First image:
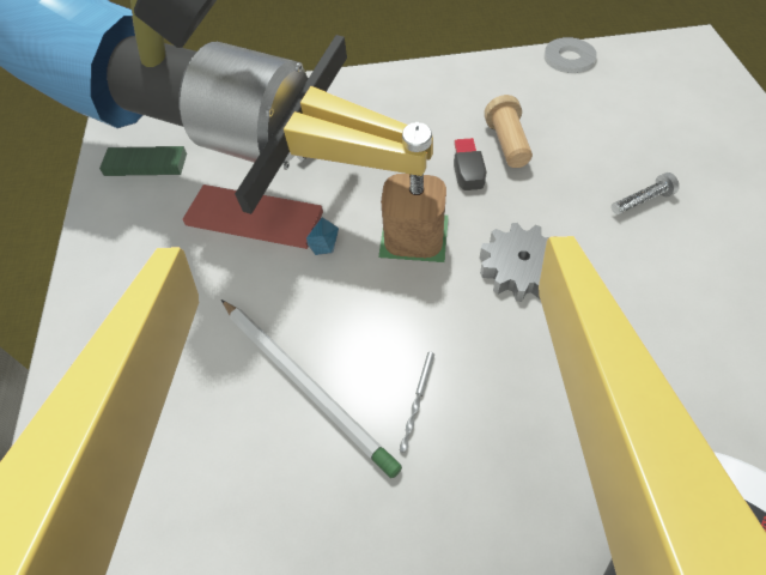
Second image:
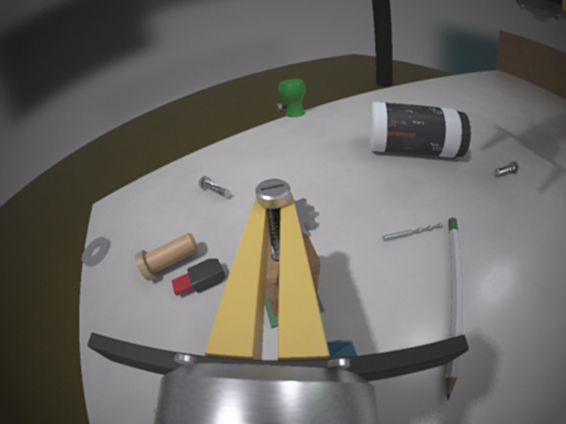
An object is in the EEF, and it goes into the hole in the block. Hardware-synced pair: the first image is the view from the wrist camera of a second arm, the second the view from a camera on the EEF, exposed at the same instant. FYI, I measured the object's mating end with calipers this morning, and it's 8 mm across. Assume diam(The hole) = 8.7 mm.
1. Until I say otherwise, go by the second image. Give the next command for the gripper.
It's lined up and straight, so slide it straight in.
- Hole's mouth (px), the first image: [416, 189]
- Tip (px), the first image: [416, 189]
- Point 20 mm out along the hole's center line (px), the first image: [416, 166]
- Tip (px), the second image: [279, 255]
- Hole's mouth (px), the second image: [279, 255]
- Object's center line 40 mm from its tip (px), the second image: [273, 197]
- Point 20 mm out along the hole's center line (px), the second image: [276, 229]
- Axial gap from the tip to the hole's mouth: 0.2 mm
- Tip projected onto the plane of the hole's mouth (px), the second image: [279, 255]
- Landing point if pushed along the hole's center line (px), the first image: [416, 189]
